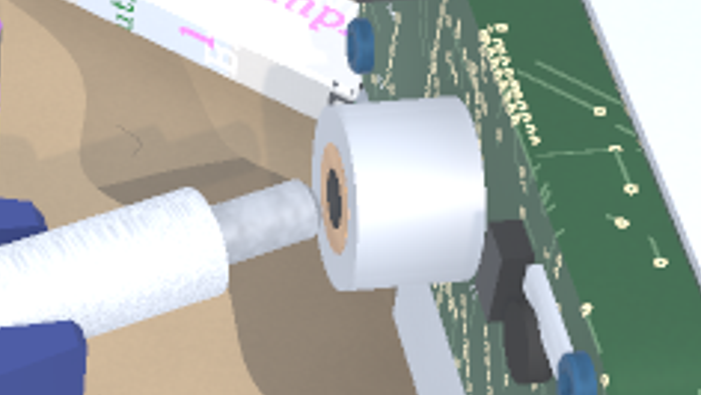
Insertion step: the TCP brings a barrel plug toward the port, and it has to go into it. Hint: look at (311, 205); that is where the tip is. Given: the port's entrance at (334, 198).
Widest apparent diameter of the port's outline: 61 px
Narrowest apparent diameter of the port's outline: 14 px
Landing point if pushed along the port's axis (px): (355, 202)
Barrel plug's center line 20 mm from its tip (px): (112, 270)
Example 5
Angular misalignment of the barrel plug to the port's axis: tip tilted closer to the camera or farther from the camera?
Farther
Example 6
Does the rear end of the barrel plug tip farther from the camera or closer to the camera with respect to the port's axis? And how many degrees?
10 degrees closer
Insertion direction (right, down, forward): [0.99, -0.09, 0.12]
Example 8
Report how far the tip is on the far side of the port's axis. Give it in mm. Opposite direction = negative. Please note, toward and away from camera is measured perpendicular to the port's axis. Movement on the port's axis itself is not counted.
-8
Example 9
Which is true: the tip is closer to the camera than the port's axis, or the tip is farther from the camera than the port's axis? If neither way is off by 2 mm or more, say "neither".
Closer
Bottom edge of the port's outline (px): (336, 229)
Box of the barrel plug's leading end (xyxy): [301, 185, 321, 225]
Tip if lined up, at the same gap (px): (292, 202)
